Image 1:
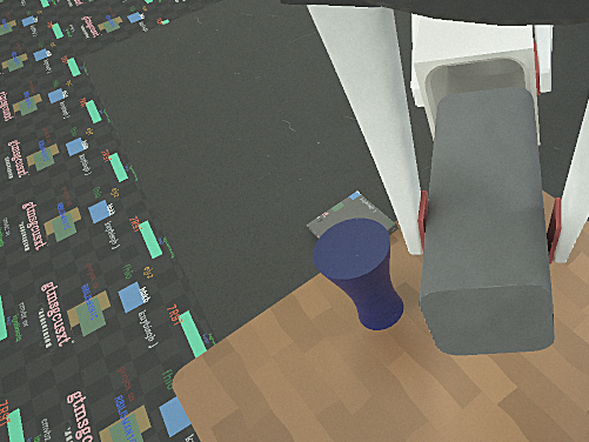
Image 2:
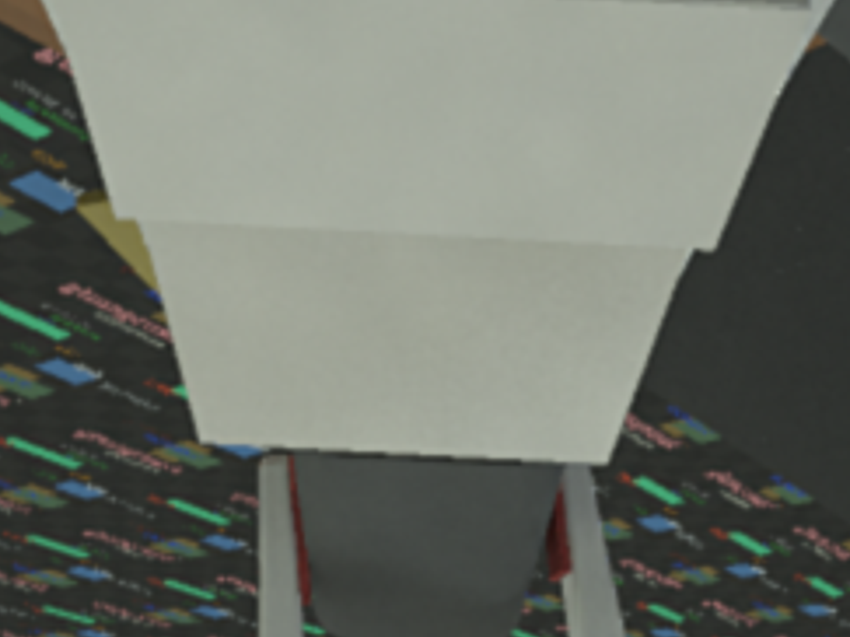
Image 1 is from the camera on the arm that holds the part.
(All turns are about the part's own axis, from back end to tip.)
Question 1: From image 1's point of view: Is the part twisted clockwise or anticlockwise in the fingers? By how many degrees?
anticlockwise, 9°
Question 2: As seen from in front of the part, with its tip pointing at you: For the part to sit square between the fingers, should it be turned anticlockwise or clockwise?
anticlockwise
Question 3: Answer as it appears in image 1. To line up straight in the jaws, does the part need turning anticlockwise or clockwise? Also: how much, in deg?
clockwise, 9°
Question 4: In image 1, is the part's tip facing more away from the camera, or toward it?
away
